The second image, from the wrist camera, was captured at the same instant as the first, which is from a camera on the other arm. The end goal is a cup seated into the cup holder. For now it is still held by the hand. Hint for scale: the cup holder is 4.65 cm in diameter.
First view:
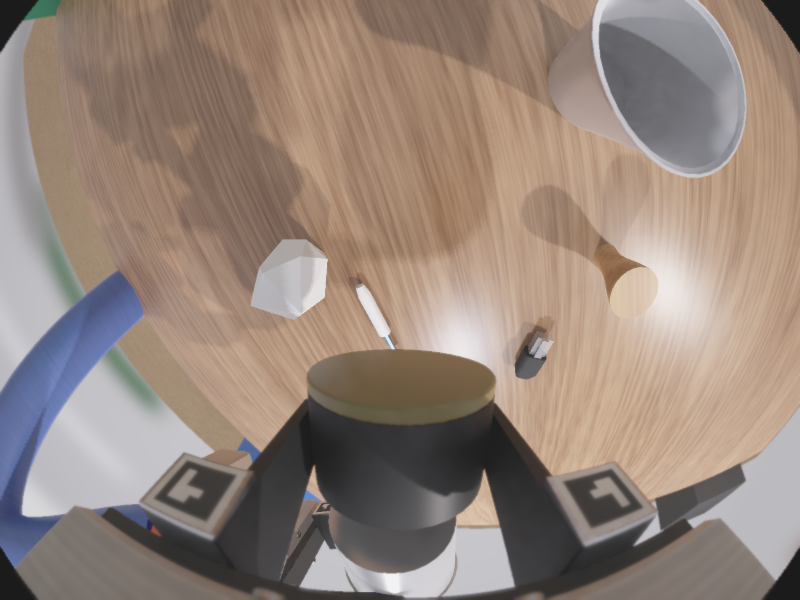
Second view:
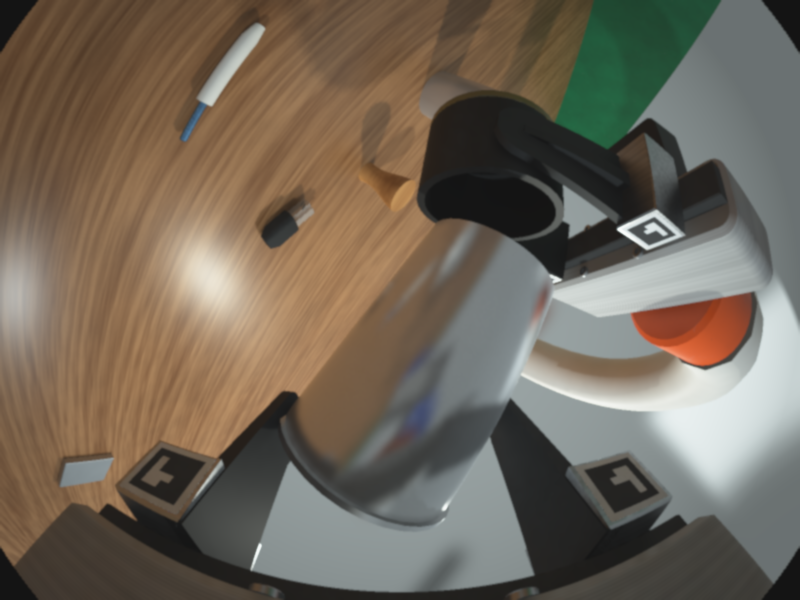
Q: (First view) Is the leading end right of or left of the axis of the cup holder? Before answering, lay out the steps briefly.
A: Leading end at x=391, y=516, cup holder at x=399, y=471
Gap along the axis ≈ 19.8 mm
Pushed straight in, it lands at x=392, y=474
Its miss has a component of 6.5 px left
Scale that way ≈ 3.18 px/mm
Offset = 6.5 / 3.18 = 2.0 mm
Answer: Left
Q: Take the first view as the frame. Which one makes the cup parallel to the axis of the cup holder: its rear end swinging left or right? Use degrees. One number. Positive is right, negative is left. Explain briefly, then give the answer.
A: Leading end at x=391, y=516
50 mm back along its center line: x=398, y=551
If it were straight, that would be at x=391, y=584
The difference has a component of 7.0 px right
At about 2.2 px/mm, that's 7.0 / 2.2 = 3.2 mm
Its rear end leans asin(3.2 / 50) = 4° that way, so its leading end points left
Answer: -4
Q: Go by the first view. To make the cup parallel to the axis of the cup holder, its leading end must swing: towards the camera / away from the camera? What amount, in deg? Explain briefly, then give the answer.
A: Leading end at x=391, y=516
50 mm back along its center line: x=398, y=551
If it were straight, that would be at x=391, y=584
The difference has a component of 29.1 px away from the camera
At about 1.58 px/mm, that's 29.1 / 1.58 = 18.4 mm
Its rear end leans asin(18.4 / 50) = 22° that way, so its leading end points towards the camera
Answer: Away, 22°
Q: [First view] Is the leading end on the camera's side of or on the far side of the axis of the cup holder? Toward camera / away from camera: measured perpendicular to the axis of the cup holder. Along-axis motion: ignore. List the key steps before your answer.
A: The first view: leading end at x=391, y=516, cup holder at x=399, y=471
The second view: leading end at x=491, y=264, cup holder at x=489, y=211
Let g be the gap along the axis, d the offset away from the first view's camera, and s the offset to the right in the first view
s ≈ -2.0 mm
In the first view it looks 16.7 mm out along the axis: 0.8 g - 0.6 d - 0.01 s = 16.7
In the second view it looks 2.1 mm across the axis (right is positive): -0.94 d - 0.35 s = 2.1
Solving: g = 19.7 mm, d = -1.5 mm
Answer: Camera's side
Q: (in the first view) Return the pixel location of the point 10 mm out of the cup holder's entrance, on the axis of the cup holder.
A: x=398, y=494
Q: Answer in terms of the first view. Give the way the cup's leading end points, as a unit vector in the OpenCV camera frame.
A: [-0.04, -0.91, -0.42]
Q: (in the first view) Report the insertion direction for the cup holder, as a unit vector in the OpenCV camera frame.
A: [0.02, -1.00, -0.06]
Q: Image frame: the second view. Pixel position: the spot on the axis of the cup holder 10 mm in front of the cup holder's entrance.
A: x=487, y=237
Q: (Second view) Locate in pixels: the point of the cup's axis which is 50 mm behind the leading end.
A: x=408, y=400
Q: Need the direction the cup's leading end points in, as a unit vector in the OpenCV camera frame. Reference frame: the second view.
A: [0.54, -0.84, 0.11]
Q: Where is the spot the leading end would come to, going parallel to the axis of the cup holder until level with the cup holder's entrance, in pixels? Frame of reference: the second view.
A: x=496, y=210
